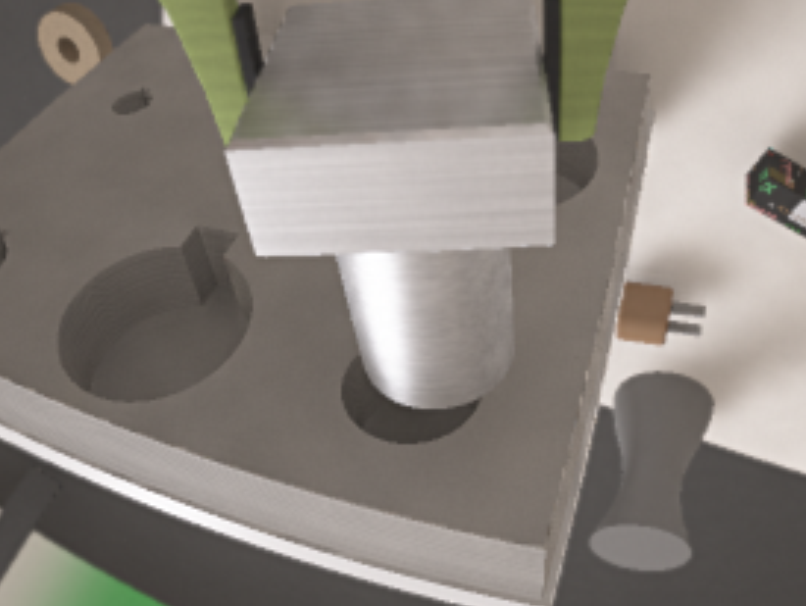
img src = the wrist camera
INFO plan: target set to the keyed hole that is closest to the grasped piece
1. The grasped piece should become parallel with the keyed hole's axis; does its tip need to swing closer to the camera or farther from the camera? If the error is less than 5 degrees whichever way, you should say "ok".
ok
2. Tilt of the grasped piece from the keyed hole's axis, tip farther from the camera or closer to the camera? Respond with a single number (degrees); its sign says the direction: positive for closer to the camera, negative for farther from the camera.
0
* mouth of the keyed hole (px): [411, 384]
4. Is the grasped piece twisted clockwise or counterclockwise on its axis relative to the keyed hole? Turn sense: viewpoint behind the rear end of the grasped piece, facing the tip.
counterclockwise
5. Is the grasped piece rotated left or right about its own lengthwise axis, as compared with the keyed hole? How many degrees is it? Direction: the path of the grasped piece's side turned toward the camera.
16 degrees right
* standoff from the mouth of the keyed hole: 15 mm
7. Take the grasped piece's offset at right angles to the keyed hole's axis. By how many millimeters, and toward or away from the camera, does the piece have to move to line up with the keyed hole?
3 mm away from the camera.
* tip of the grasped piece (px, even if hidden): [438, 350]
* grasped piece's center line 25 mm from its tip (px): [425, 261]
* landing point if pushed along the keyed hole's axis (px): [443, 393]
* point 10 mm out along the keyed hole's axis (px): [406, 356]
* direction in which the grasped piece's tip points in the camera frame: [0.04, 0.82, 0.57]
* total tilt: 1 degree
